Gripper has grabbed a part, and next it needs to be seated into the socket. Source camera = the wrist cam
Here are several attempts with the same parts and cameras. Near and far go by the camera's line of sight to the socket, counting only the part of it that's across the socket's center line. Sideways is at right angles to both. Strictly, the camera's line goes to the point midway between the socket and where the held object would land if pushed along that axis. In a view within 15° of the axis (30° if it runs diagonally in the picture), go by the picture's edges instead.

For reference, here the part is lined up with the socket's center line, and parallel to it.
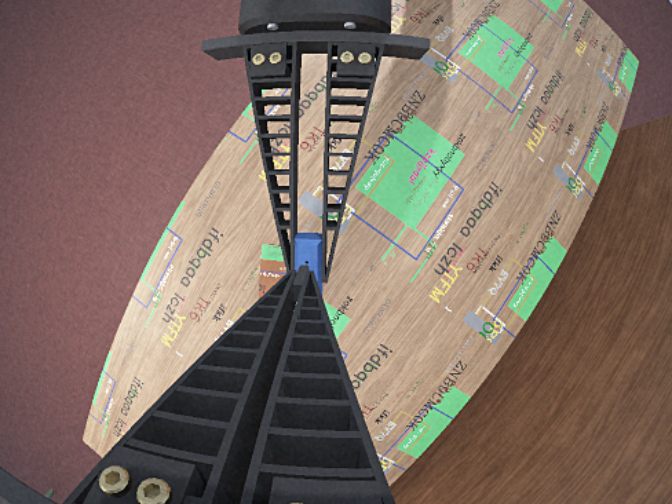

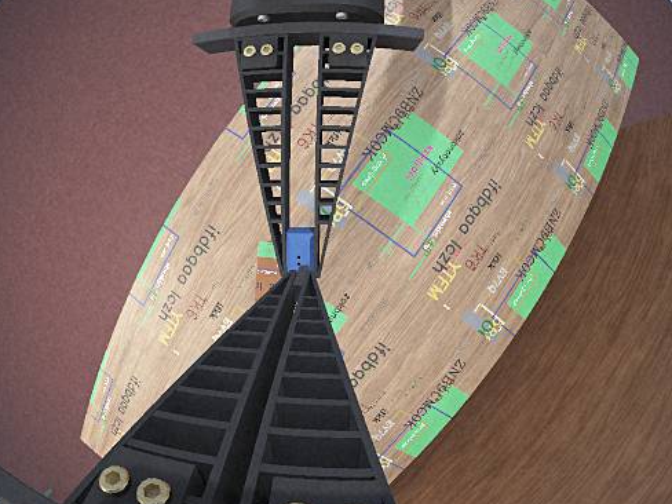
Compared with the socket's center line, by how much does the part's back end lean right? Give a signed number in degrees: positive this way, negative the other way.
0
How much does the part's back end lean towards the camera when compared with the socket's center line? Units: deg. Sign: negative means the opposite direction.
0
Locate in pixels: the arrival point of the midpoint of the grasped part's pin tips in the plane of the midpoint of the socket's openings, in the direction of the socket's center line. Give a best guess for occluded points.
(306, 267)

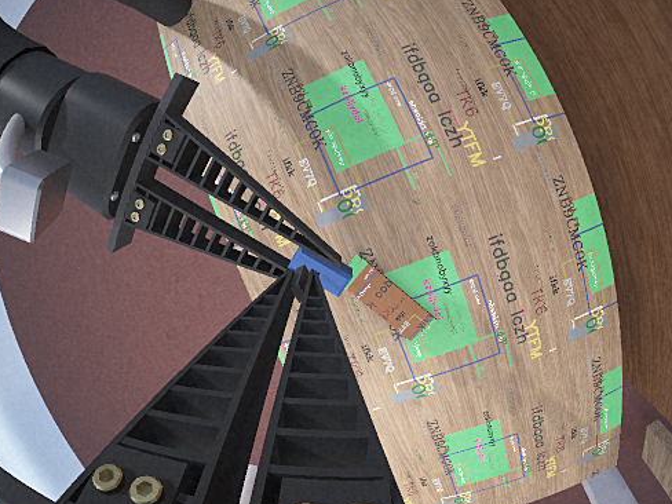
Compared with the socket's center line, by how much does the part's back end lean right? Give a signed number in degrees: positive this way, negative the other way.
0
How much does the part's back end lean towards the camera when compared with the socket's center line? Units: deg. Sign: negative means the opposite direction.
0
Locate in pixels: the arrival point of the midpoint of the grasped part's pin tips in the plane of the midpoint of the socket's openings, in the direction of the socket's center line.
(307, 264)

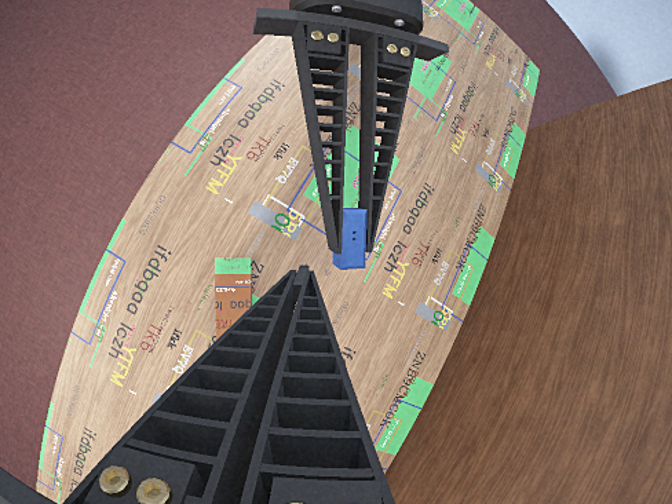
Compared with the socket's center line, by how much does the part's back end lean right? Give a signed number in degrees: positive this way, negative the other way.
-19
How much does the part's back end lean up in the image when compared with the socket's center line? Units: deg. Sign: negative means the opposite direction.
-5
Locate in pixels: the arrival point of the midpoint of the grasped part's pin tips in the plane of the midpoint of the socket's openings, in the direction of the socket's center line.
(306, 267)
